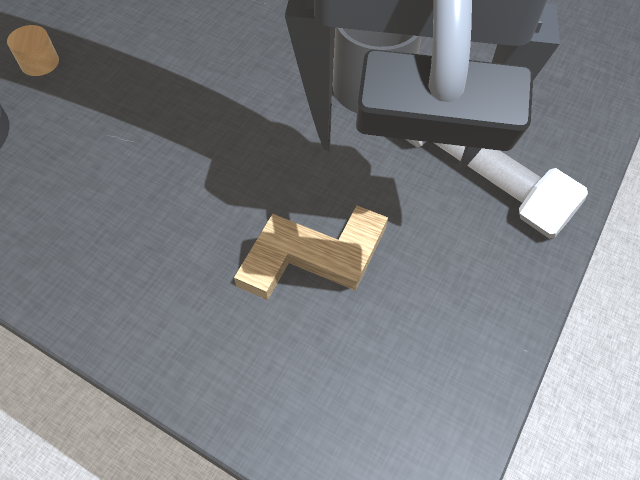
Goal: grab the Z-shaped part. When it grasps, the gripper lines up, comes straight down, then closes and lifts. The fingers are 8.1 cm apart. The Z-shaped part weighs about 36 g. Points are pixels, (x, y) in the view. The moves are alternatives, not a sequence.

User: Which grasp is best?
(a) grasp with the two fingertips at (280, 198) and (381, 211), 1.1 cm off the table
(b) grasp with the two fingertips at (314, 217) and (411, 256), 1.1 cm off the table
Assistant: (b)
